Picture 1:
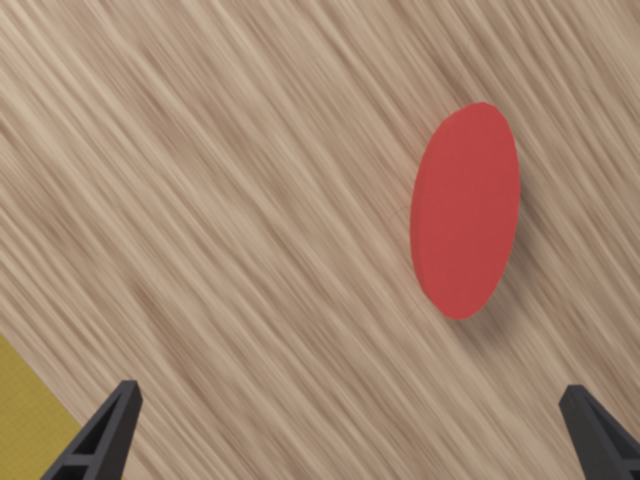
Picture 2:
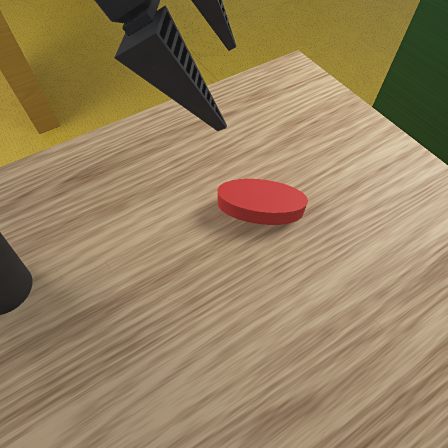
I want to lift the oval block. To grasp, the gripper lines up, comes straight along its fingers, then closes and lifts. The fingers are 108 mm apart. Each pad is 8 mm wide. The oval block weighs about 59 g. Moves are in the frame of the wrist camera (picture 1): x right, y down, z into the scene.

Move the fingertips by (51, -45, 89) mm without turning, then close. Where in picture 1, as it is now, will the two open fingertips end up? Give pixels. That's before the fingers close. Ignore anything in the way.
(332, 223) and (579, 226)

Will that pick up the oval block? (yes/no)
yes

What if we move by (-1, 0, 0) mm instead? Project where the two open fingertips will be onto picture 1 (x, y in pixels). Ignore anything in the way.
(135, 390) and (557, 394)

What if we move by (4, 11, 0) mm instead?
(156, 432) and (579, 436)
